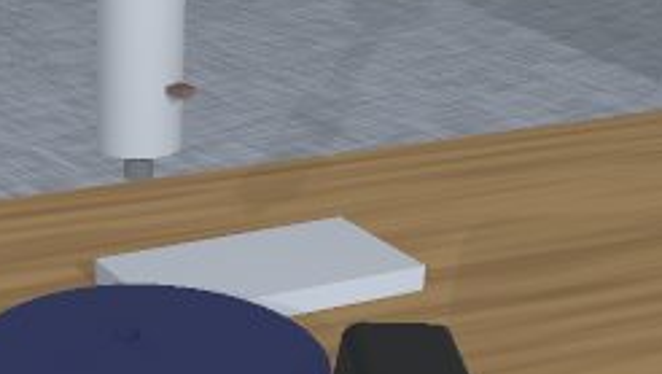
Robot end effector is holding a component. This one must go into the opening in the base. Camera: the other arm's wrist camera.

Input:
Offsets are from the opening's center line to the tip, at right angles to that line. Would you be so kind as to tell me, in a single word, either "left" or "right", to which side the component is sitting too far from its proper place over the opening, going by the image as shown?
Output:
right
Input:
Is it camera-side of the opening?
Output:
No.
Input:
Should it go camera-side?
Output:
Yes.
